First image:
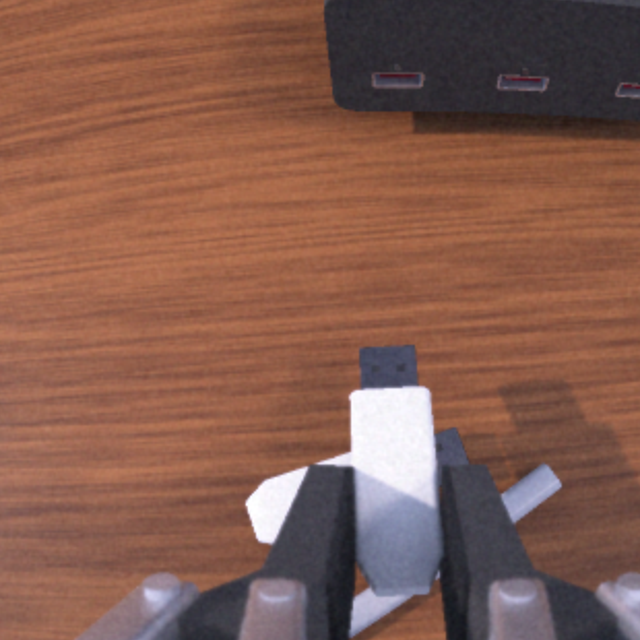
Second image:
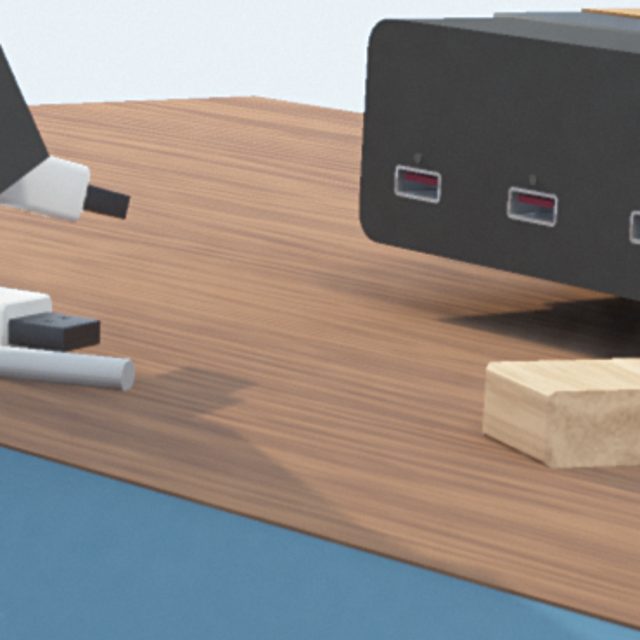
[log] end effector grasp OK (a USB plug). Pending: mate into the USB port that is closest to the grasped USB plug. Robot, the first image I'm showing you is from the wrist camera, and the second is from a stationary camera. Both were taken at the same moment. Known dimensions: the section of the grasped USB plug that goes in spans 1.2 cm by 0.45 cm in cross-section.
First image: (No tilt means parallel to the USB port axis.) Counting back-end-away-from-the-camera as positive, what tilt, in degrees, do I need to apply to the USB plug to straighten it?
15 degrees
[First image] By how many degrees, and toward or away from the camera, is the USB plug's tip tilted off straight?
15 degrees, away from the camera.
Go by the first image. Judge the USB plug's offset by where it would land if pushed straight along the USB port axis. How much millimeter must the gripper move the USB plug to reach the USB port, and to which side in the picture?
2 mm to the right
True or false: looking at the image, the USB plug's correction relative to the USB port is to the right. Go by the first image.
True
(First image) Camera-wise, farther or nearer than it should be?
Farther
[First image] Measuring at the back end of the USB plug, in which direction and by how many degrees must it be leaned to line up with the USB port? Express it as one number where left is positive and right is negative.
+3°
